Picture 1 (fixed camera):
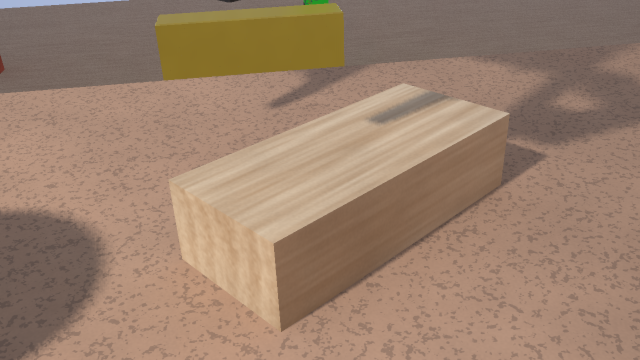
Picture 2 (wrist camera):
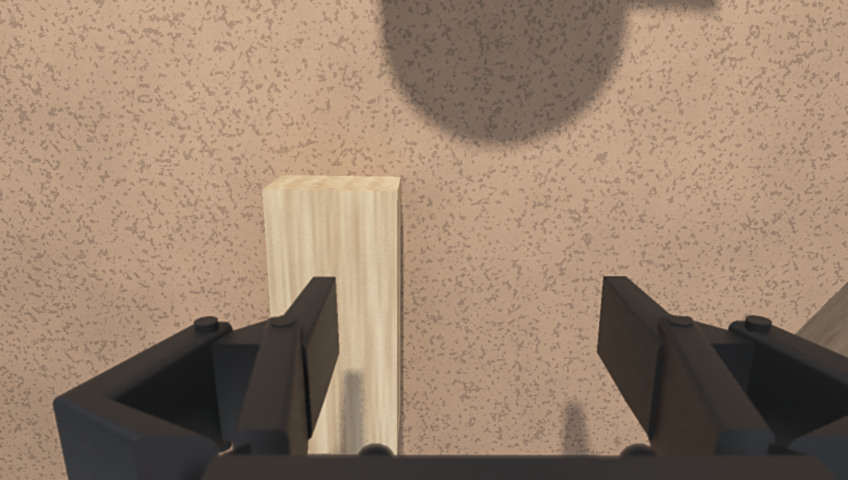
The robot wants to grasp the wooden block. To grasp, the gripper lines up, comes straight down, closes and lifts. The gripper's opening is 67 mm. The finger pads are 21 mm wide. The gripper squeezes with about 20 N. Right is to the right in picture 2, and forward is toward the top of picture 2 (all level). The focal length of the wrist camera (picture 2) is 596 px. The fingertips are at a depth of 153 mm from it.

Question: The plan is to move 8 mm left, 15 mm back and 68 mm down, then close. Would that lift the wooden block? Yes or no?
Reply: No

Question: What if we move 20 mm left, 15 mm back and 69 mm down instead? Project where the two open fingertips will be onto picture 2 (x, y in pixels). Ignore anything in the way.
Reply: [313, 276] and [492, 276]

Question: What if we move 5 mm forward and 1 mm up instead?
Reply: [336, 297] and [602, 296]
